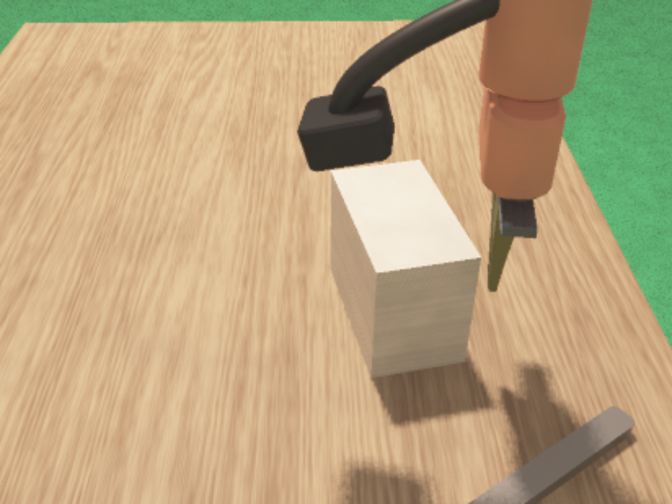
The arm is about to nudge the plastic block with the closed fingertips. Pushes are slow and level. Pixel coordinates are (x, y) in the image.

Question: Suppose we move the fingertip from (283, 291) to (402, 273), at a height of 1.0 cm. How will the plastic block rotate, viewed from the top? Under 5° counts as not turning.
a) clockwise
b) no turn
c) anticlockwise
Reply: a
